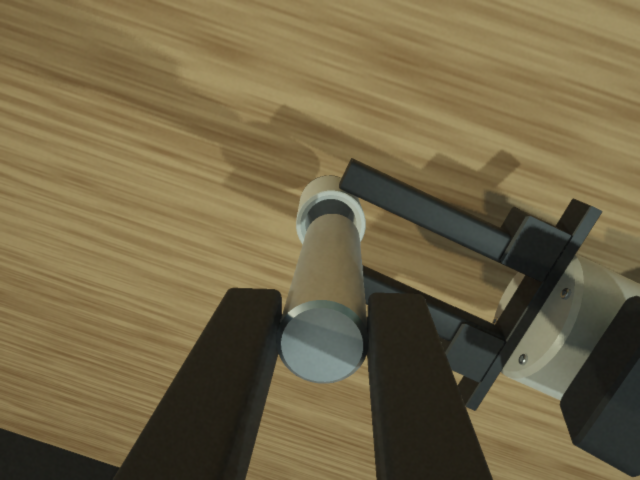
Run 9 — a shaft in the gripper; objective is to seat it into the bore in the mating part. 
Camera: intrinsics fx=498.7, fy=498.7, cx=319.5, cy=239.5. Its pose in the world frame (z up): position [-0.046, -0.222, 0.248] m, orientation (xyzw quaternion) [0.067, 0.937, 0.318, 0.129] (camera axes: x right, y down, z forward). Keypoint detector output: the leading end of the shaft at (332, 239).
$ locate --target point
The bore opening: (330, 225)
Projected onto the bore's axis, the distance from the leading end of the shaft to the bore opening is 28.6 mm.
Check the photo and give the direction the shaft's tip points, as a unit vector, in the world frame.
[0.21, 0.34, -0.92]
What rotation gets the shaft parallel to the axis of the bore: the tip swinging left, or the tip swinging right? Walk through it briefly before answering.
Tip at (332, 239)
50 mm back along its center line: (327, 290)
If it were straight, that would be at (336, 290)
The difference has a component of 9.5 px left
At about 3.66 px/mm, that's 9.5 / 3.66 = 2.6 mm
Its rear end leans asin(2.6 / 50) = 3° that way, so its tip points right
So: left
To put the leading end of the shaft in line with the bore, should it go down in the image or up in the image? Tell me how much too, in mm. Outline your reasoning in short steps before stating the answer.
Tip at (332, 239), bore at (330, 225)
Gap along the axis ≈ 28.6 mm
Pushed straight in, it lands at (330, 220)
Its miss has a component of 4.7 px up in the image
Scale that way ≈ 2.28 px/mm
Offset = 4.7 / 2.28 = 2.1 mm
So: down, 2.1 mm
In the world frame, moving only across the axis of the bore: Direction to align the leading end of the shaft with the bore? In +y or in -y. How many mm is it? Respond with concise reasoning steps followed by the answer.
Move right ≈ 0.0 mm, along [-0.96, 0.21, -0.20]
Move down in the image ≈ 2.1 mm, along [0.12, 0.92, 0.37]
y: 0.0 × 0.21 + 2.1 × 0.92 = 1.9 mm
So: +y, 1.9 mm
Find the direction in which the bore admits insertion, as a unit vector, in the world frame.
[0.26, 0.33, -0.91]
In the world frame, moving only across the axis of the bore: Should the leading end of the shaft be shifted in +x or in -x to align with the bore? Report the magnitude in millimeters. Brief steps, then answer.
Move right ≈ 0.0 mm, along [-0.96, 0.21, -0.20]
Move down in the image ≈ 2.1 mm, along [0.12, 0.92, 0.37]
x: 0.0 × -0.96 + 2.1 × 0.12 = 0.3 mm
So: +x, 0.3 mm
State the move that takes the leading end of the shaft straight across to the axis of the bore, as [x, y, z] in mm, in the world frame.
[0.3, 1.9, 0.8]
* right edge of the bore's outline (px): (356, 225)
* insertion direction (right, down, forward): [0.00, -0.28, 0.96]
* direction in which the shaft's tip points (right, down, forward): [0.05, -0.28, 0.96]
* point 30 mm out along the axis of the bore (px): (332, 245)
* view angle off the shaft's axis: 16 degrees
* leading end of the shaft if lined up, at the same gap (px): (332, 244)
